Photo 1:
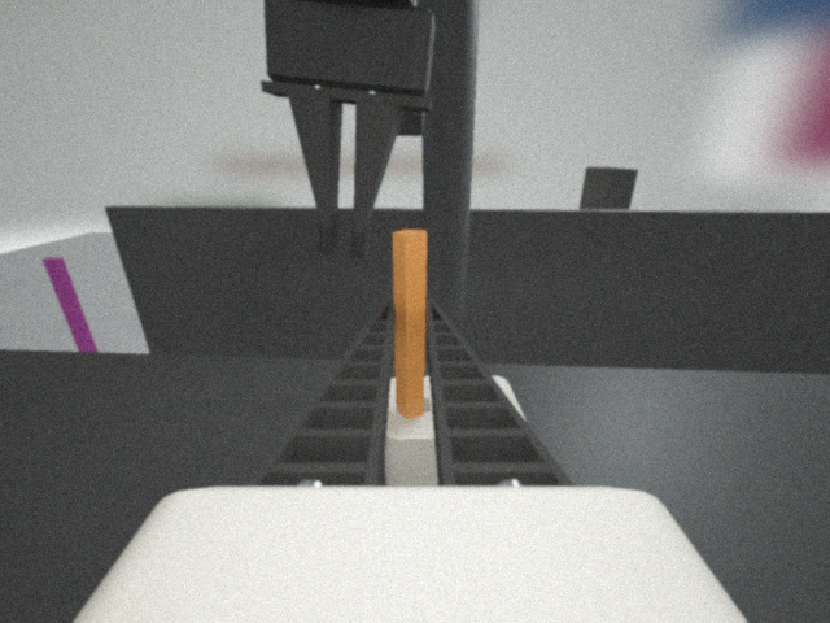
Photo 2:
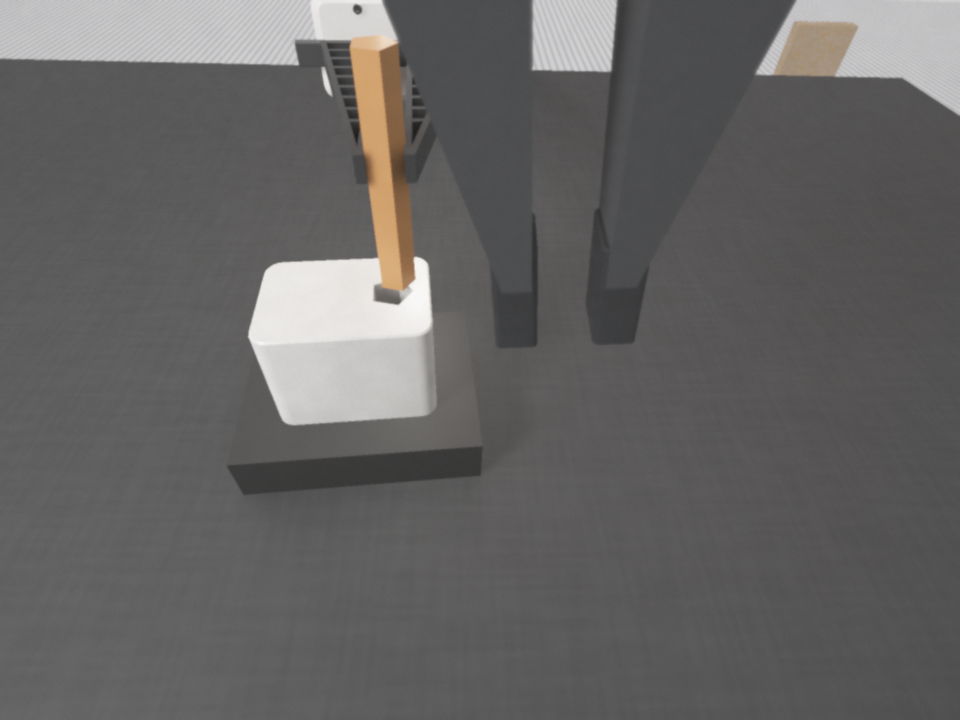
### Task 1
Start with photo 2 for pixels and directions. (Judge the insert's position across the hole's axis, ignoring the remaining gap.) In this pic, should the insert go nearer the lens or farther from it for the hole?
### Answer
Nearer
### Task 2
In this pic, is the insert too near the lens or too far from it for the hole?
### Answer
Too far
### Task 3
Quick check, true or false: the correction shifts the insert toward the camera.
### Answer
True
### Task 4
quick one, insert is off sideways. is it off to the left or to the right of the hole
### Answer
to the right
